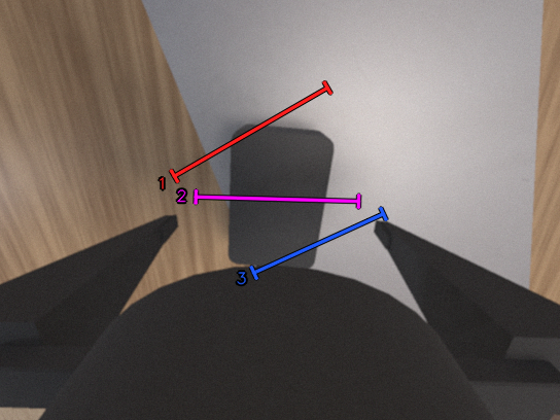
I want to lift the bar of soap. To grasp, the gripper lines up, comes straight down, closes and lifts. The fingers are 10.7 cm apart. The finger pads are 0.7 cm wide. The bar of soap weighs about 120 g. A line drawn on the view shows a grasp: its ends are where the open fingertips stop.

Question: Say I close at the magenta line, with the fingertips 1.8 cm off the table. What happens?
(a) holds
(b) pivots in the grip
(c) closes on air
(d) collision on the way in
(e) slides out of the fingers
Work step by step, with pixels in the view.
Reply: Open fingertips: [195, 196] and [358, 201]
Way in: clear.
The fingers overlap it by 0.9 cm from their tips.
Width at the pads: 5.9 cm
Once gripped, the pads press on it head-on.
Weight: about 120 g
Center of mass: [276, 198], 0.1 cm horizontally from the middle of where it's gripped
The pads can hold that.
Answer: a
